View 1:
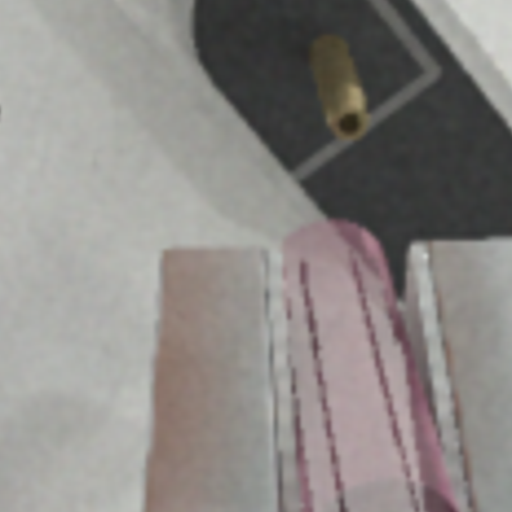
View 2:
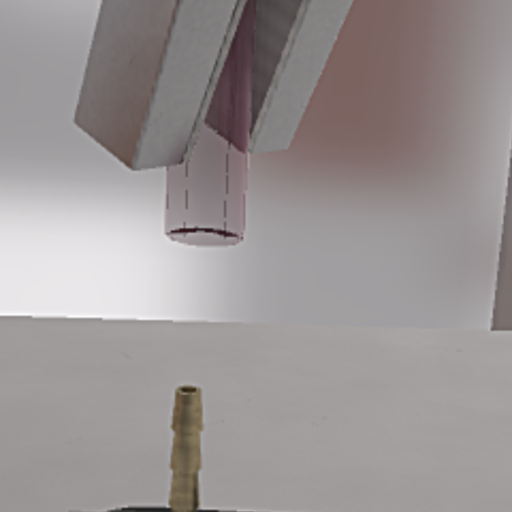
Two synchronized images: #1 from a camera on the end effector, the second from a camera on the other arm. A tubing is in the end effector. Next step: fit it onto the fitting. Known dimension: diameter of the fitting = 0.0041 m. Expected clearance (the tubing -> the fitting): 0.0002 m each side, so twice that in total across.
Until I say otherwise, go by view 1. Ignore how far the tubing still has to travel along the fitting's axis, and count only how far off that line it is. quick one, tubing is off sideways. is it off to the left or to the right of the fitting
to the left
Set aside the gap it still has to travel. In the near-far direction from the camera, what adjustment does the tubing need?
Move it nearer the camera.
